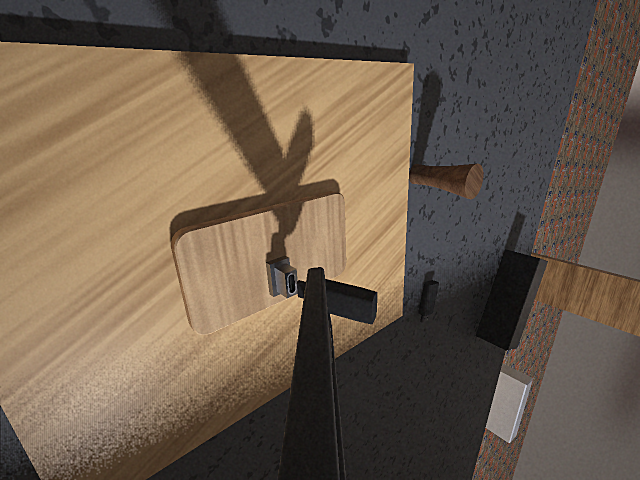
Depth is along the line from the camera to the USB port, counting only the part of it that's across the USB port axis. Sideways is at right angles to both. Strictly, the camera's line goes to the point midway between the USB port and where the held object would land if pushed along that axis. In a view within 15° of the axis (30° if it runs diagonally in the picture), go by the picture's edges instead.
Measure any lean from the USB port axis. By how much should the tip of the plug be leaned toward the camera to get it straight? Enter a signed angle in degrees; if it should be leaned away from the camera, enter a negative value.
-20°
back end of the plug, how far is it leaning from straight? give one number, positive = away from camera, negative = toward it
+20°
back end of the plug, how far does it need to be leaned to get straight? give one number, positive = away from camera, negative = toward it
-20°
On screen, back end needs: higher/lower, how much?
Lower, 15°
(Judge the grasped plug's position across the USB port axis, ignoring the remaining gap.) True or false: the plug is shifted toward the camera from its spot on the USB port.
False
